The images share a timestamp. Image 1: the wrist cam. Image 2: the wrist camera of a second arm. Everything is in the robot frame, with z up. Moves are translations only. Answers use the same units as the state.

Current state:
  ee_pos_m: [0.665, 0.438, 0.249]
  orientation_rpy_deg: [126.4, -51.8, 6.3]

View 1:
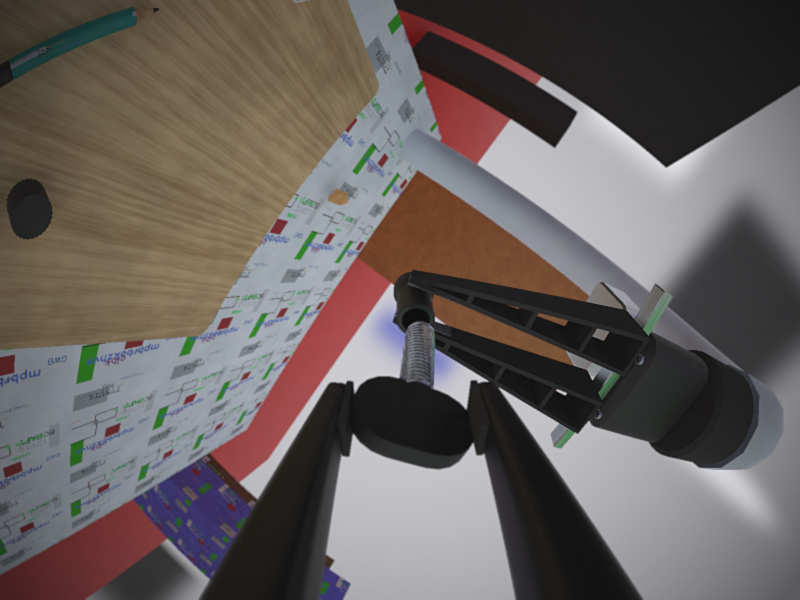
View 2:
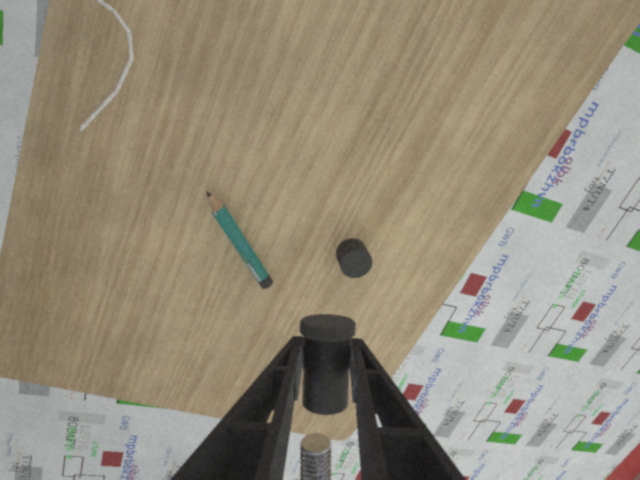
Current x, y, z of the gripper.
[0.665, 0.438, 0.249]
